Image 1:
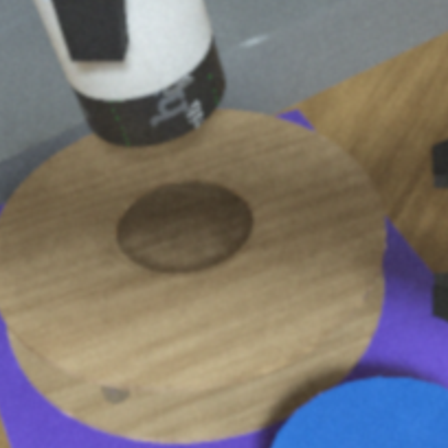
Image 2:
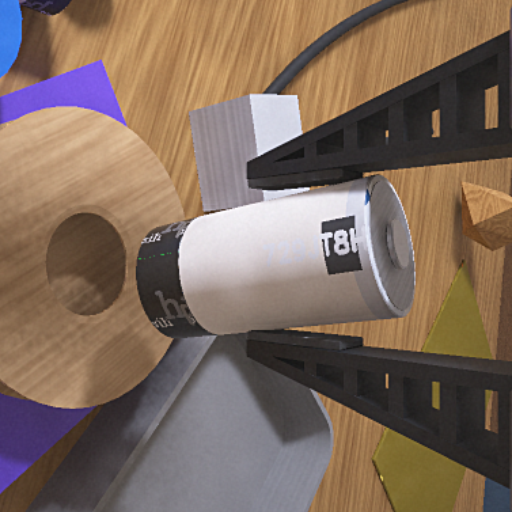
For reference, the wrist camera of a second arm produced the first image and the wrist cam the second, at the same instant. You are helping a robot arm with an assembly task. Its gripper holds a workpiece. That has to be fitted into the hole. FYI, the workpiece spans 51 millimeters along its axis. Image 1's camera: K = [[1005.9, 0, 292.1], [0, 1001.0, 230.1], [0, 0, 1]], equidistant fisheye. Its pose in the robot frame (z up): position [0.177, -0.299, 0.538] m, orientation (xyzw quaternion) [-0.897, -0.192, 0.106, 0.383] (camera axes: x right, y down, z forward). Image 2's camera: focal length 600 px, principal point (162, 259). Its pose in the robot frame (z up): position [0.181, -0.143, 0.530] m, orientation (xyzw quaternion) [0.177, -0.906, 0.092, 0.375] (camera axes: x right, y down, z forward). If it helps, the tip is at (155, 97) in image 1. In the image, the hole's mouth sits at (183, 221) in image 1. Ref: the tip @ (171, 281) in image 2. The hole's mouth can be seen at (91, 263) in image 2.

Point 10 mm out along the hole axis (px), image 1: (177, 181)
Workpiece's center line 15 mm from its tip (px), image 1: (132, 32)
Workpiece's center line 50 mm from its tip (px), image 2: (393, 244)
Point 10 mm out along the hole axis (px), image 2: (116, 262)
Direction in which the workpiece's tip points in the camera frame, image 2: [-0.79, 0.15, 0.60]
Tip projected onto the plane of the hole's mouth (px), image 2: (100, 282)
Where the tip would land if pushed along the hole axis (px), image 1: (172, 204)

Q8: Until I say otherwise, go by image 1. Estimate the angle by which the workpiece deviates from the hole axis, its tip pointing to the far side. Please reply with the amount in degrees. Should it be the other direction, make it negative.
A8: +5

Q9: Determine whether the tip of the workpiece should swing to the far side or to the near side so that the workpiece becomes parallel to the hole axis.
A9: Near side

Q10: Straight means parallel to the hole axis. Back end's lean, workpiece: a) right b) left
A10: b

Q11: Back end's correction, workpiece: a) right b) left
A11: a

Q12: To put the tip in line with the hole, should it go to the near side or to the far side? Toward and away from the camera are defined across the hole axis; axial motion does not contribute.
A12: Near side

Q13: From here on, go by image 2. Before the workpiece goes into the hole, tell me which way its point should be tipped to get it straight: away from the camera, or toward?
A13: Away

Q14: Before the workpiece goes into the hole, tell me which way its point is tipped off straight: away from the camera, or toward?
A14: Toward
